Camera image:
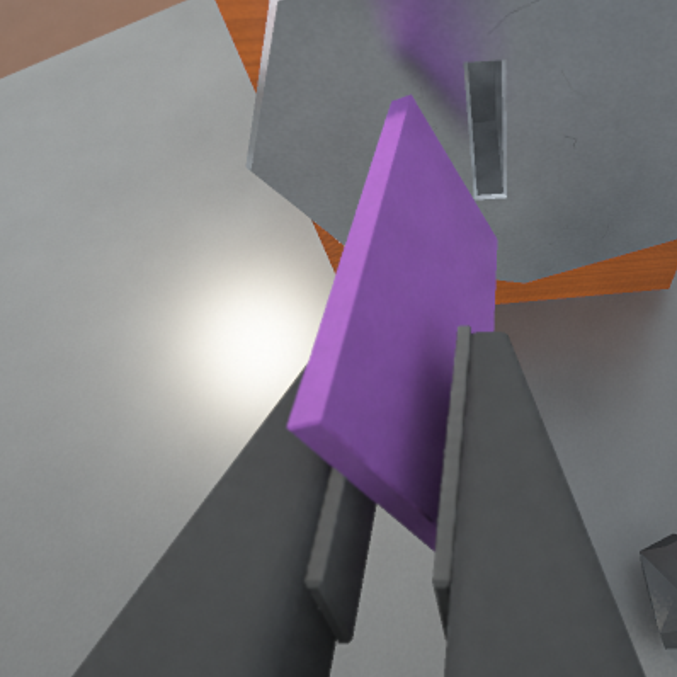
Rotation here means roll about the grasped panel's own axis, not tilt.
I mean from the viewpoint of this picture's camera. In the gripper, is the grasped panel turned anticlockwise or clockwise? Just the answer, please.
Anticlockwise
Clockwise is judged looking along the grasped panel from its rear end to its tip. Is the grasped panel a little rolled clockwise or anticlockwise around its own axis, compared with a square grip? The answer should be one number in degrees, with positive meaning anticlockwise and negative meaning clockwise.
22
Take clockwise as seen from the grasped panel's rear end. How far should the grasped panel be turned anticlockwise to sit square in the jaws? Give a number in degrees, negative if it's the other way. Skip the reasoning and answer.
-22
